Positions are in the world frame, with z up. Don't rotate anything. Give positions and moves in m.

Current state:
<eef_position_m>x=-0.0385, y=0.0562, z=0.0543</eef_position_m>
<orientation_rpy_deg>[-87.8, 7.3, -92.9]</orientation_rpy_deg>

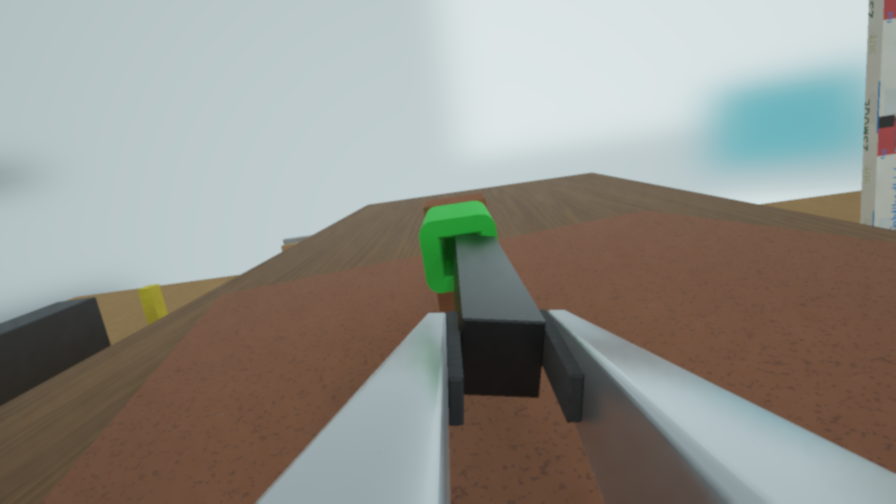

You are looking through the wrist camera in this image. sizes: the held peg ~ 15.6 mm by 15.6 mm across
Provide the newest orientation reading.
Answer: [-87.8, 7.3, -92.9]
